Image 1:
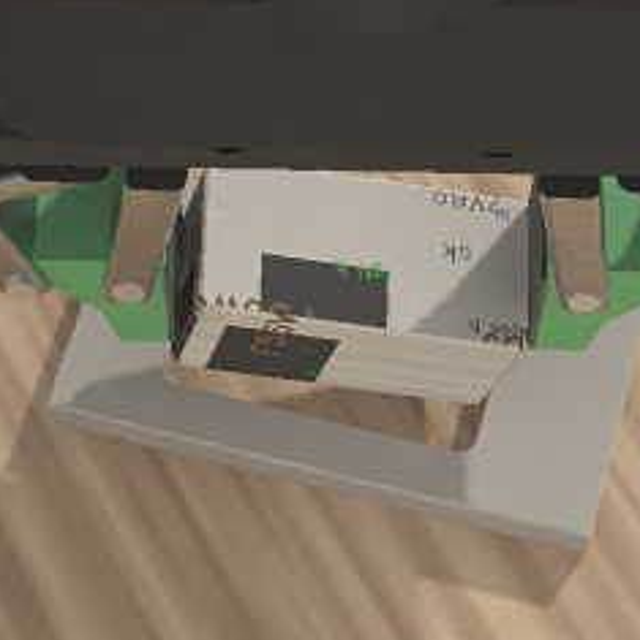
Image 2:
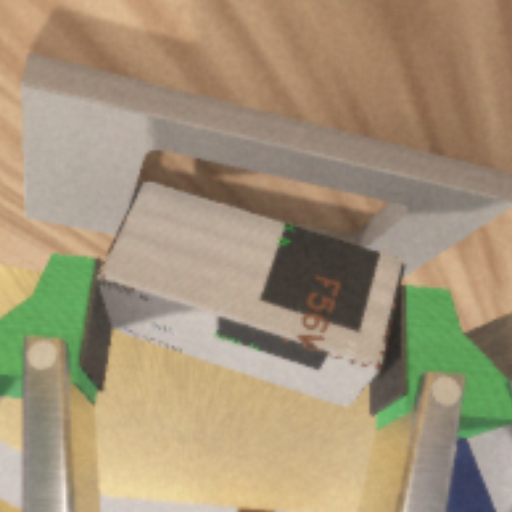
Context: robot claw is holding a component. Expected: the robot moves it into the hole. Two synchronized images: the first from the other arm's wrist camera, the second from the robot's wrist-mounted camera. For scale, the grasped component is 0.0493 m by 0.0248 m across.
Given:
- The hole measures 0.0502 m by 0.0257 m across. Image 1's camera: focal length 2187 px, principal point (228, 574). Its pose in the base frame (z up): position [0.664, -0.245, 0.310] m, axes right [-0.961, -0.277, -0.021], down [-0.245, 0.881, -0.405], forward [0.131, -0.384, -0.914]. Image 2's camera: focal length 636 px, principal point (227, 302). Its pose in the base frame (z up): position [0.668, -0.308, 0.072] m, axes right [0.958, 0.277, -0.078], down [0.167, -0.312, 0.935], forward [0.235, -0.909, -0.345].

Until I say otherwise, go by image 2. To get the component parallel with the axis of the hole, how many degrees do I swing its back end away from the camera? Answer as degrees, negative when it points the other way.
5
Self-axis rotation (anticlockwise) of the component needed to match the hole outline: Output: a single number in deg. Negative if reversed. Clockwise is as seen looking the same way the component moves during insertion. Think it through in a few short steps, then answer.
Across its leading end, its midline runs from (146, 214) to (386, 290)
Matched to the hole, that would run from (148, 198) to (374, 301)
So it's rolled about 14° anticlockwise
Answer: -14
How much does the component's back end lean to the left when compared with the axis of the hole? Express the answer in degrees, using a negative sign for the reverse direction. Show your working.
Leading end at (264, 251)
20 mm back along its center line: (232, 343)
If it were straight, that would be at (258, 351)
The difference has a component of 26.4 px to the left
At about 5.55 px/mm, that's 26.4 / 5.55 = 4.8 mm
Its back end leans asin(4.8 / 20) = 14° that way, so its leading end points to the right
Answer: 14
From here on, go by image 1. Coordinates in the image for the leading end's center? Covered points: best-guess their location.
(331, 313)
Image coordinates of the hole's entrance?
(334, 347)
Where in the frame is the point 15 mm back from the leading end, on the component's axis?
(358, 269)
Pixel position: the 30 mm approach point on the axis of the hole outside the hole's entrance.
(339, 243)
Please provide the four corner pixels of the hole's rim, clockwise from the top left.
(203, 243), (510, 315), (472, 455), (157, 379)
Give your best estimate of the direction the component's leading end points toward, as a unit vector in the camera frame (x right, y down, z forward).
[-0.22, 0.32, 0.92]
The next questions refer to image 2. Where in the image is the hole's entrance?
(264, 211)
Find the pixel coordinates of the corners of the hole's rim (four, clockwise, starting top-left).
(147, 147), (415, 207), (352, 259), (126, 214)
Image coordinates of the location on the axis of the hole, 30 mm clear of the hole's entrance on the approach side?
(254, 360)
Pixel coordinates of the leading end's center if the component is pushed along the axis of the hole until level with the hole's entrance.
(266, 215)
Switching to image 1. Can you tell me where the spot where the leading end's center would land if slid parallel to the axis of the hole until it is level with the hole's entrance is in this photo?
(330, 338)
